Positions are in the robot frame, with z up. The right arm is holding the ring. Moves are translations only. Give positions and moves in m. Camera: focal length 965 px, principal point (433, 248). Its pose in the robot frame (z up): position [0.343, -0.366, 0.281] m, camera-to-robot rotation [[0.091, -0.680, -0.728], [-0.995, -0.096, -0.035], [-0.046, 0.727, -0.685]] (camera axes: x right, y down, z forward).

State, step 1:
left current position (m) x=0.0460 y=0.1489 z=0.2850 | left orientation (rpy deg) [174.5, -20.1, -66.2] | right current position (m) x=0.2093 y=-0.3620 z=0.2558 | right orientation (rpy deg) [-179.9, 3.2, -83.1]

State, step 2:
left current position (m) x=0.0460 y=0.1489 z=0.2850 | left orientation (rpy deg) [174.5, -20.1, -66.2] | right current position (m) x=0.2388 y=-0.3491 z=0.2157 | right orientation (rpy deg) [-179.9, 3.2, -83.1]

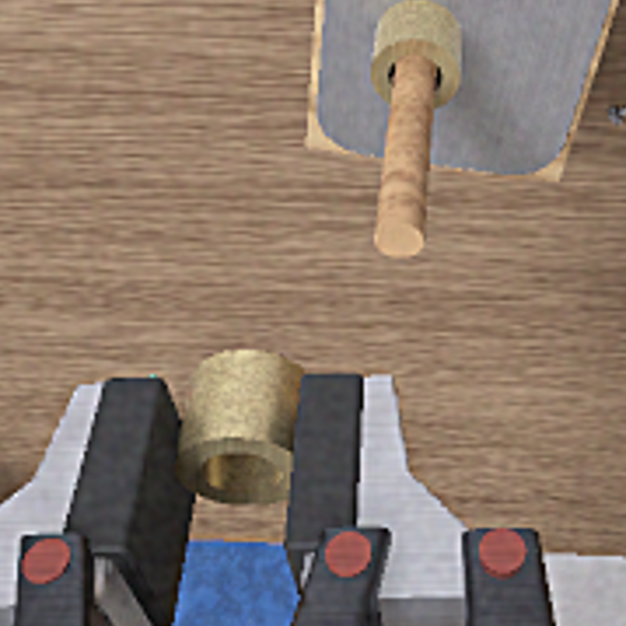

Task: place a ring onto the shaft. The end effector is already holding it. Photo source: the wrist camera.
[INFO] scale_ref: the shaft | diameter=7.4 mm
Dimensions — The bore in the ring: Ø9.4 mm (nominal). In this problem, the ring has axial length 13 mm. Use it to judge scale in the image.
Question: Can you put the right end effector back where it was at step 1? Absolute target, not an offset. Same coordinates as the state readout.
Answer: x=0.2093 y=-0.3620 z=0.2558

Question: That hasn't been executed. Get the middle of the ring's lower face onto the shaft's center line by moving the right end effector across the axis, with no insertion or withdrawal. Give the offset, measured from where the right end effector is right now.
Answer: x=0.0002 y=-0.0167 z=0.0000
